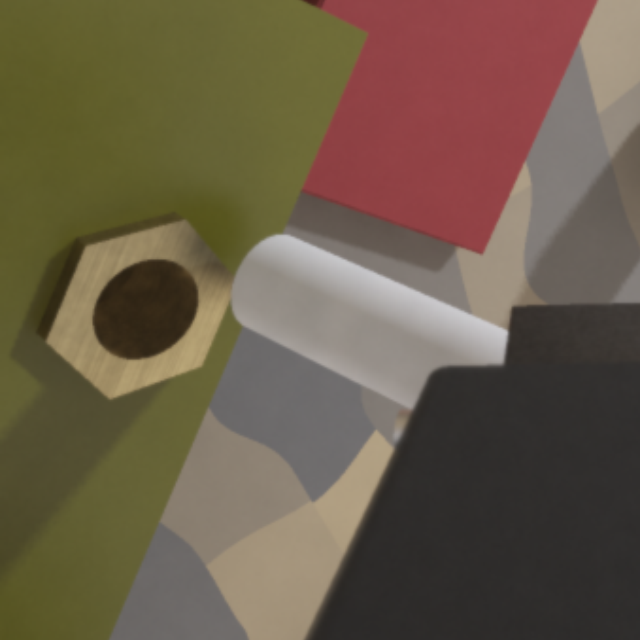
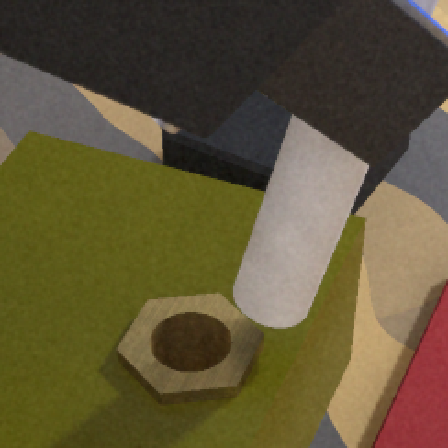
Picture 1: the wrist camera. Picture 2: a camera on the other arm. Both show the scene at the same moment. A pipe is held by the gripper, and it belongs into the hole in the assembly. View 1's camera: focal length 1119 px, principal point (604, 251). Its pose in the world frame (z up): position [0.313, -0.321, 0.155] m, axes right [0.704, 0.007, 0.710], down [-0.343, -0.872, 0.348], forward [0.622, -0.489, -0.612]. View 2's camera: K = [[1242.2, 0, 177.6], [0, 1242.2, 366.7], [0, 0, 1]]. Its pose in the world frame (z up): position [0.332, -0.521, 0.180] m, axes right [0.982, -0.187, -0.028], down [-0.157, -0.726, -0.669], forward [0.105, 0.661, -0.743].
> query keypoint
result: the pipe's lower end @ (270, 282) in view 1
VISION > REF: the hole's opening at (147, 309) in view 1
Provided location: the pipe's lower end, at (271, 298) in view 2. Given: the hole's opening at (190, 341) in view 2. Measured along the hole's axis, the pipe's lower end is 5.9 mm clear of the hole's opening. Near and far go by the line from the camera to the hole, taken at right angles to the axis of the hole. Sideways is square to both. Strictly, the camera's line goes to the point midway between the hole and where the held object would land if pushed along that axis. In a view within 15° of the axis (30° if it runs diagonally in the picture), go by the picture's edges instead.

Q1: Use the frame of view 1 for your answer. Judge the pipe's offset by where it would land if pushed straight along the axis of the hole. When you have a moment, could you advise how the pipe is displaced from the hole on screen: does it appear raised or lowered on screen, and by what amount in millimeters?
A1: Raised, 11.1 mm
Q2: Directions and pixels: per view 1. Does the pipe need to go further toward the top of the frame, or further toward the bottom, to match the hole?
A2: Further toward the bottom
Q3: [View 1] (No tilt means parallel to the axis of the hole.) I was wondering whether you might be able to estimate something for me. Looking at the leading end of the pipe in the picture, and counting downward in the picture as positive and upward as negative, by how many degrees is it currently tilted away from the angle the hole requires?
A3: +8°
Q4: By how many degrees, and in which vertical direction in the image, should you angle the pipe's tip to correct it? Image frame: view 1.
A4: 8° up
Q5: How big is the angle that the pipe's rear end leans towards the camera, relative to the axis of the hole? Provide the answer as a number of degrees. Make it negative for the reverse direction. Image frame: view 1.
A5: -10
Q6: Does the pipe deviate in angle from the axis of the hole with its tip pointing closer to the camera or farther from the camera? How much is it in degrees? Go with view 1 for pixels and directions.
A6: 10 deg closer
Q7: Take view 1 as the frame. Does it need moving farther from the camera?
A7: No.
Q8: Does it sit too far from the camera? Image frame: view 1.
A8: Yes.
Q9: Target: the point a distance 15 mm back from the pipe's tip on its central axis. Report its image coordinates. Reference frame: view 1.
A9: (363, 325)
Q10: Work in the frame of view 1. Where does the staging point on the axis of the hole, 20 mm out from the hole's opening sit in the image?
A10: (233, 381)
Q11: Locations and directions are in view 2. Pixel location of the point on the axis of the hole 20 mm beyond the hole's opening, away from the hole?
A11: (187, 246)
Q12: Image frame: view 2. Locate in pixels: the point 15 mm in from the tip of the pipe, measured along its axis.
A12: (297, 227)
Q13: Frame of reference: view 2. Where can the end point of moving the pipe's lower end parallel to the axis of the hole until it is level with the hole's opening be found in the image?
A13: (270, 324)
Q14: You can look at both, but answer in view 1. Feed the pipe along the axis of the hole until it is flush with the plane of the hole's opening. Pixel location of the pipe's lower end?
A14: (245, 264)
